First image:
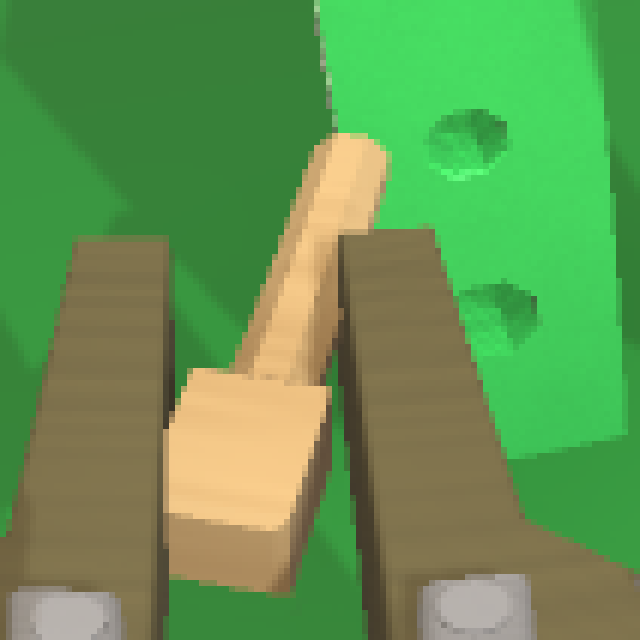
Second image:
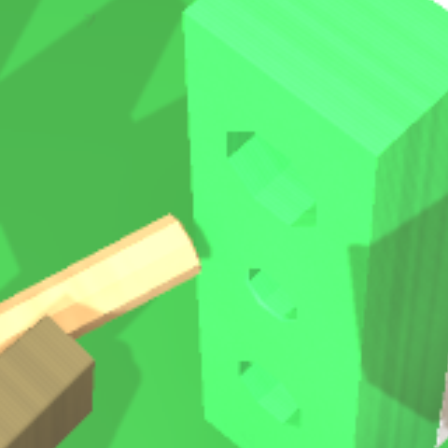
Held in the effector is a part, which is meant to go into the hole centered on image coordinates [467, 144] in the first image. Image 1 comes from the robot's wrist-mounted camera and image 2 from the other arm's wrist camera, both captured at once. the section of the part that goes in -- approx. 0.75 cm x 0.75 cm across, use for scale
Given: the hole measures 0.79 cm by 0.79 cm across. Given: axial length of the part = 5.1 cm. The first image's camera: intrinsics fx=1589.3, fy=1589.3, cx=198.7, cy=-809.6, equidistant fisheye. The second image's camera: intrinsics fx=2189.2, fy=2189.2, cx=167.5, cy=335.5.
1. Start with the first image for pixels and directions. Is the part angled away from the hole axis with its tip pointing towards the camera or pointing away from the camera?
towards
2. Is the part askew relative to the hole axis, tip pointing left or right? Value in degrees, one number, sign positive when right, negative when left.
+18.1
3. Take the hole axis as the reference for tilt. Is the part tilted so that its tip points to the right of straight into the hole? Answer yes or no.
yes
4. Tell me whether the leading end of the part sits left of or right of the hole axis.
left
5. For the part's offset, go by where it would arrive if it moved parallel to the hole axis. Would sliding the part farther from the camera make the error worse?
No
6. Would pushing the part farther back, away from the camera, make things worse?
No
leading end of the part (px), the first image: (352, 159)
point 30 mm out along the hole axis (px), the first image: (522, 321)
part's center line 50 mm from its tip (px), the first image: (217, 543)
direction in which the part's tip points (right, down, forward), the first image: [0.28, -0.11, 0.95]
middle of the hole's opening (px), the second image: (270, 295)
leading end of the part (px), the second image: (186, 242)
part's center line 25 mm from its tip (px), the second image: (5, 338)
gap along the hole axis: 2.4 mm
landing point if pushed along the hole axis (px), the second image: (200, 230)
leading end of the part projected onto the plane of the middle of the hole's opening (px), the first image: (350, 147)
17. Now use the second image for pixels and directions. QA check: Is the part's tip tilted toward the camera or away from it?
The tip is tilted 11.6° toward the camera.
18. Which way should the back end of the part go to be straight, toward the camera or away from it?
Toward the camera, by 11.6°.
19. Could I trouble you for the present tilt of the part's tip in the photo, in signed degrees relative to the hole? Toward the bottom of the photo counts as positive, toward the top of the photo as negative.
+14.3°
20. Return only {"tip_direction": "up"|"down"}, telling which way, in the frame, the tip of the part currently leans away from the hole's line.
{"tip_direction": "down"}
